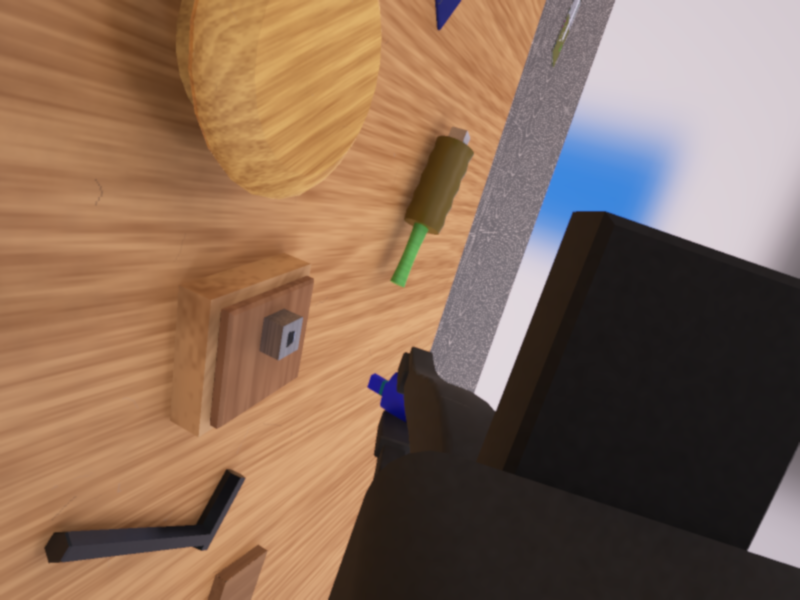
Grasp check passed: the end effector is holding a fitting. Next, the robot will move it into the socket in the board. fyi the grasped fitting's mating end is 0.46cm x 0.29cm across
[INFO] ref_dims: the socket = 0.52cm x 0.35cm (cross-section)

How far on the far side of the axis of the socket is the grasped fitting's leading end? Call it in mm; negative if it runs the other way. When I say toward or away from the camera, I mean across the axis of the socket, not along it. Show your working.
Leading end at [371, 379], socket at [291, 338]
Gap along the axis ≈ 26.7 mm
Pushed straight in, it lands at [294, 343]
Its miss has a component of 4.9 px further from the camera
Scale that way ≈ 1.61 px/mm
Offset = 4.9 / 1.61 = 3.0 mm
=> 3.0
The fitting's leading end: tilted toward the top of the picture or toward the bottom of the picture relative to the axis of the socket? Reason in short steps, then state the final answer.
Leading end at [371, 379]
10 mm back along its center line: [401, 397]
If it were straight, that would be at [402, 394]
The difference has a component of 3.1 px toward the bottom of the picture
At about 3.7 px/mm, that's 3.1 / 3.7 = 0.8 mm
Its rear end leans asin(0.8 / 10) = 5° that way, so its leading end points toward the top of the picture
=> Up
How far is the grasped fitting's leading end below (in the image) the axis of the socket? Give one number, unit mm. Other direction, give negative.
0.8
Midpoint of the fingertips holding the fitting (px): [405, 394]
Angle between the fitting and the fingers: 67 degrees
